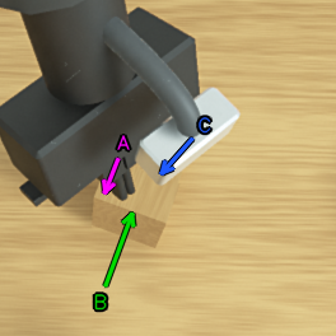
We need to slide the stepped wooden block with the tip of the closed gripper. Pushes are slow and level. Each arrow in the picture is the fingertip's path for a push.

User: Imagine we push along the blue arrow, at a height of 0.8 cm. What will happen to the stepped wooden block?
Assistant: It slides along with almost no turn.
